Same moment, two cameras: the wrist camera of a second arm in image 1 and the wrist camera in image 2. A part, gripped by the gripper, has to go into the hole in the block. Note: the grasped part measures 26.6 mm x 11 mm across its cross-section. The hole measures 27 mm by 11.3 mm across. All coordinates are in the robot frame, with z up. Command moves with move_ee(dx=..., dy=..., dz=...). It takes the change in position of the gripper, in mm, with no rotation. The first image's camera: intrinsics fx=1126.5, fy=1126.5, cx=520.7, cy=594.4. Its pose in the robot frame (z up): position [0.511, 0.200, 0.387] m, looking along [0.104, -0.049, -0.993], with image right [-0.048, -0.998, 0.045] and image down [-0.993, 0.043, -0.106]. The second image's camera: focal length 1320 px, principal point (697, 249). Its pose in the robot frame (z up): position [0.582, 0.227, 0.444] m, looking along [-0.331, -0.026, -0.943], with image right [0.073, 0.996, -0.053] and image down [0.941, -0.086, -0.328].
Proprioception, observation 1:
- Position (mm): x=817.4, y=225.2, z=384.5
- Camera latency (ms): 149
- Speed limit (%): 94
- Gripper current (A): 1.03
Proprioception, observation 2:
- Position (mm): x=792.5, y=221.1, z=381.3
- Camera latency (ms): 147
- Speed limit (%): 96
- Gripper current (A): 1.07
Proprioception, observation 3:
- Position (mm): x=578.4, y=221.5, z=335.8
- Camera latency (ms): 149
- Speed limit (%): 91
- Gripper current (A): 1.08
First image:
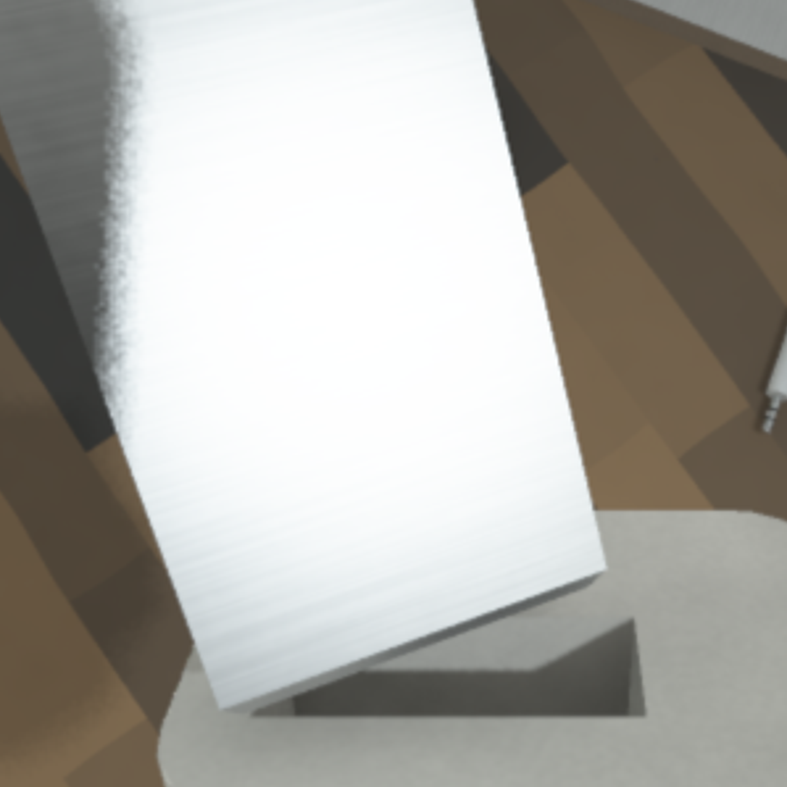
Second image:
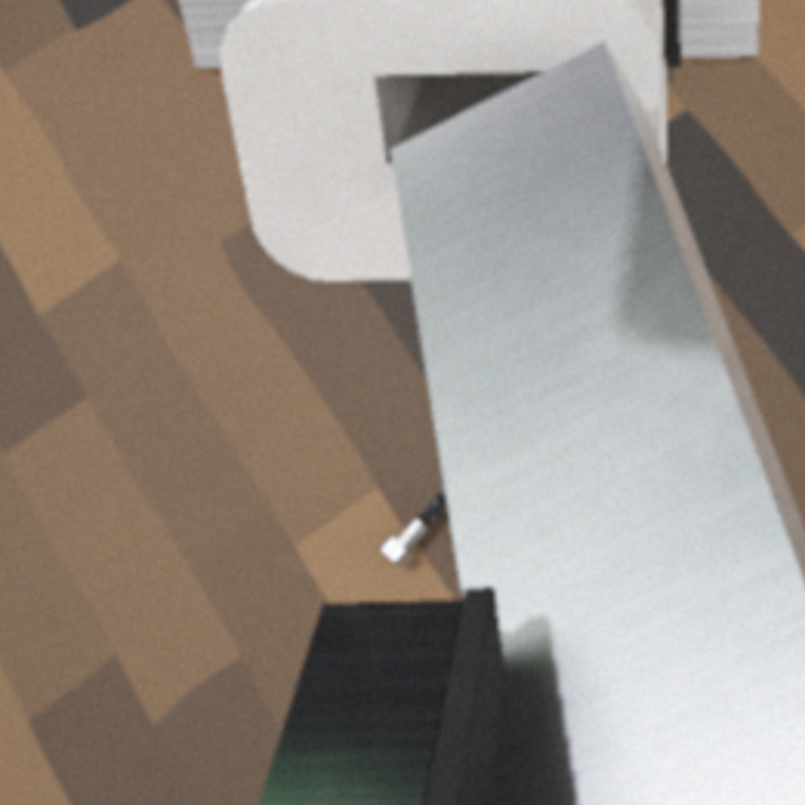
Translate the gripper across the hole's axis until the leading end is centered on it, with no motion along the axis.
move_ee(dx=0.7, dy=-3.0, dz=-0.7)

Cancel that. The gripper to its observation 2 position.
move_ee(dx=214.1, dy=-0.4, dz=45.5)

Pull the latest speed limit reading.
91%

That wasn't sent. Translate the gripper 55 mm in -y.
move_ee(dx=0.0, dy=-55.0, dz=0.0)
